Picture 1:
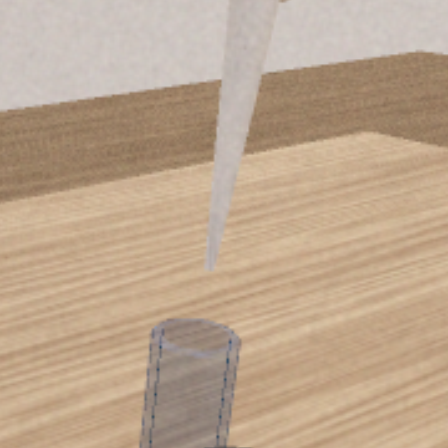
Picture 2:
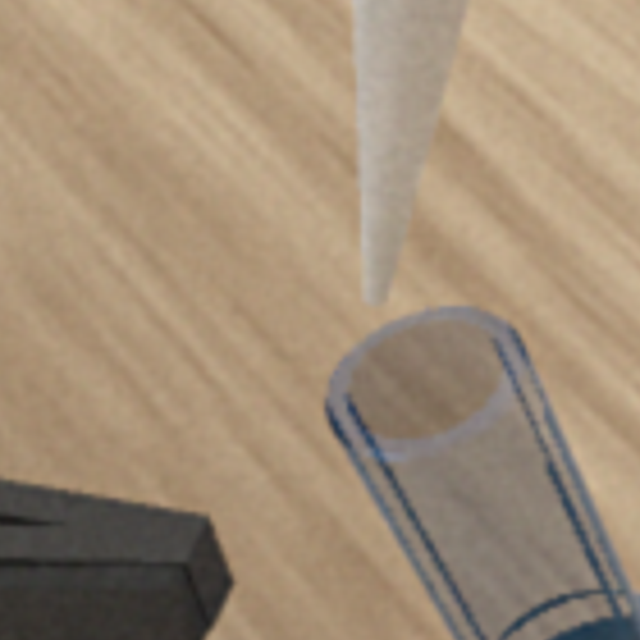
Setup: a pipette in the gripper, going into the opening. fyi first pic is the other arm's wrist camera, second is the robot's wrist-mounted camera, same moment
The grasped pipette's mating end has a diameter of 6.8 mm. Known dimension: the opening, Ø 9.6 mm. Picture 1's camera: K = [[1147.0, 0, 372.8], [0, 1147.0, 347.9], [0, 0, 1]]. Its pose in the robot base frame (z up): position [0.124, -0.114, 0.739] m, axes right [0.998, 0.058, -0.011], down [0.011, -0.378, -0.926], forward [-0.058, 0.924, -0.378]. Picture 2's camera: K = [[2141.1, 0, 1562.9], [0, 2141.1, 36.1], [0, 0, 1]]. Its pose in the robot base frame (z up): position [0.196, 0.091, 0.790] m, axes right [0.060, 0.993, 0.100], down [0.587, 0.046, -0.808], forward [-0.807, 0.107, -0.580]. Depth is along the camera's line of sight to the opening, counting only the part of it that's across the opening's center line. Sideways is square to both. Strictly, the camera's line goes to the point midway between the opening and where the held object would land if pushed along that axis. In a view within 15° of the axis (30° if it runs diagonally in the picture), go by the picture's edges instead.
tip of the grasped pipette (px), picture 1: (209, 270)
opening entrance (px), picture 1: (196, 335)
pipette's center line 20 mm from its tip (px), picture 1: (233, 122)
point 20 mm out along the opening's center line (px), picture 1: (213, 196)
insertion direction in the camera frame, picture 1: [-0.17, 0.90, 0.40]
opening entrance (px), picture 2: (425, 378)
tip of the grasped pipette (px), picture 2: (376, 297)
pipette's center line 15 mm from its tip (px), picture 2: (393, 152)
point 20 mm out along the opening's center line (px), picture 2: (327, 185)
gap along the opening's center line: 9.8 mm
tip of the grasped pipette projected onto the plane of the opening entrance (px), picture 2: (422, 386)
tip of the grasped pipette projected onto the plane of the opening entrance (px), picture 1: (201, 336)

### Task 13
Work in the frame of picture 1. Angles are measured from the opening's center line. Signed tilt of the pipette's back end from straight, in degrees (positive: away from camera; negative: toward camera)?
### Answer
+19.7°
